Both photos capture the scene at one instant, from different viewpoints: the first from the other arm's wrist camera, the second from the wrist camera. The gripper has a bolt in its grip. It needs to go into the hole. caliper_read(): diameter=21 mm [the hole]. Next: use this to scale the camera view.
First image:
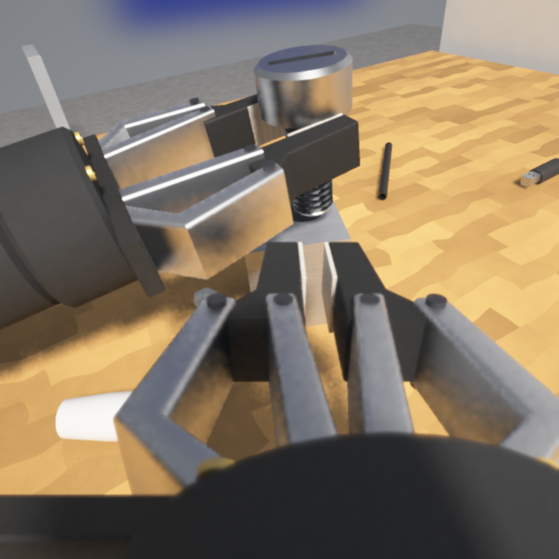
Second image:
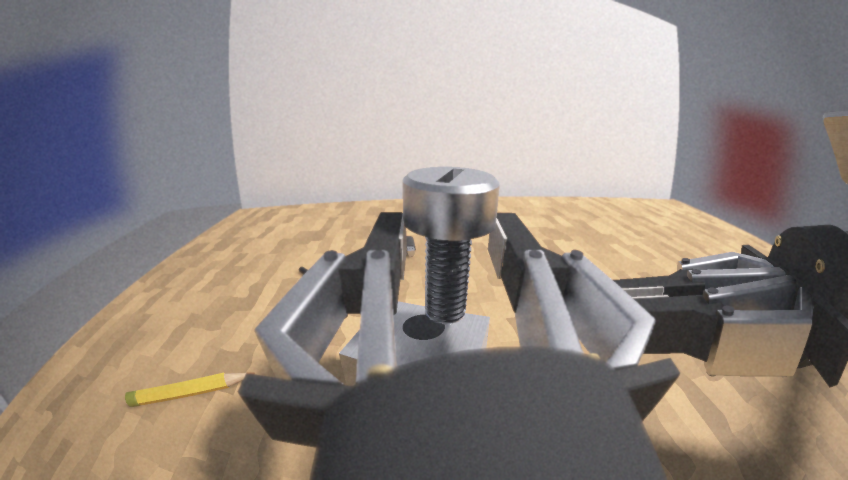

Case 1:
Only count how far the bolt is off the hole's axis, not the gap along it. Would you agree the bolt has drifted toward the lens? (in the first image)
Yes

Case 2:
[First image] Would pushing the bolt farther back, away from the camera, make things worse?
No

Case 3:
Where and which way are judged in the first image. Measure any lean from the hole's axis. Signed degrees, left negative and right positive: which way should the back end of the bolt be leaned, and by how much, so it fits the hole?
+2°

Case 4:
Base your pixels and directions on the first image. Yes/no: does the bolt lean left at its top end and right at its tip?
yes

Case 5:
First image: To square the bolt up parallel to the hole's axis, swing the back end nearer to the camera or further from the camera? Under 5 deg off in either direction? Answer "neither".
neither

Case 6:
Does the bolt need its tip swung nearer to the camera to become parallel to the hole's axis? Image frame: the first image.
Yes

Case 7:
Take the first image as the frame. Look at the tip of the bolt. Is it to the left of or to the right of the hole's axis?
Right

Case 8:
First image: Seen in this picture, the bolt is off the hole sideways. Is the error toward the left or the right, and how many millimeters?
Toward the right, 5.1 mm
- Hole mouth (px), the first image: x=303, y=211
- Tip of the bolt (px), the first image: x=313, y=205
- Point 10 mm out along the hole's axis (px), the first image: x=302, y=193
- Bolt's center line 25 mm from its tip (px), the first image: x=309, y=158
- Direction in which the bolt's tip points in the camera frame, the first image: [0.12, 0.73, 0.67]
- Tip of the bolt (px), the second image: x=445, y=312
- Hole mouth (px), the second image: x=423, y=326
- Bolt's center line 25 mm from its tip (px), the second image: x=447, y=267
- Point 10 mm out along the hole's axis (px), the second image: x=423, y=310
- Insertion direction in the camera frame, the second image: [0.02, 0.93, 0.37]
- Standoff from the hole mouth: 8.1 mm
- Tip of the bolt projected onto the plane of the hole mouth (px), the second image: x=444, y=325
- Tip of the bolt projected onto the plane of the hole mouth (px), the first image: x=313, y=219
